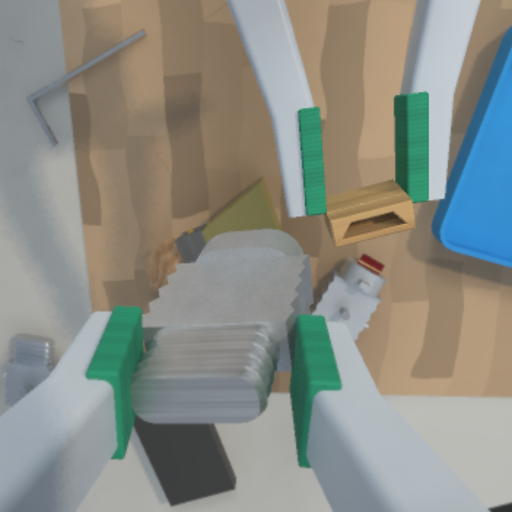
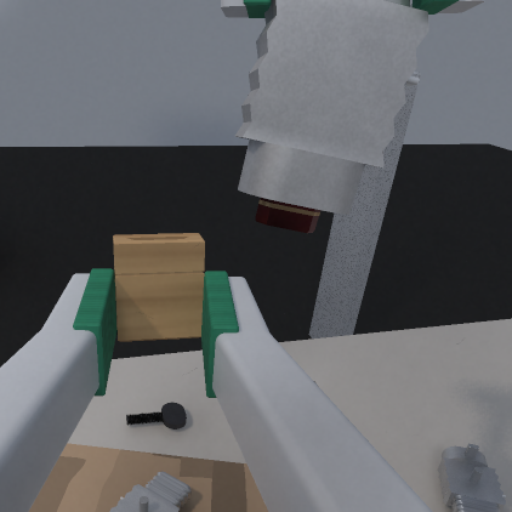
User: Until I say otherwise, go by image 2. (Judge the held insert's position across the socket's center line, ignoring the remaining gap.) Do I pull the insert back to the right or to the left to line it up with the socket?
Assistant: left
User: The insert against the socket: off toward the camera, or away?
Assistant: away
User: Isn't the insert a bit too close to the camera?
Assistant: No
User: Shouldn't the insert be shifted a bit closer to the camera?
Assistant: Yes
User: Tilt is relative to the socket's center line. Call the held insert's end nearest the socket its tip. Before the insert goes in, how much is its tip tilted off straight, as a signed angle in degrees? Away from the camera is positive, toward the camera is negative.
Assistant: -5°
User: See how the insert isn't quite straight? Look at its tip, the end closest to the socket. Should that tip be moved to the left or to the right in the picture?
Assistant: Right
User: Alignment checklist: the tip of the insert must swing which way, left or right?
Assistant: right
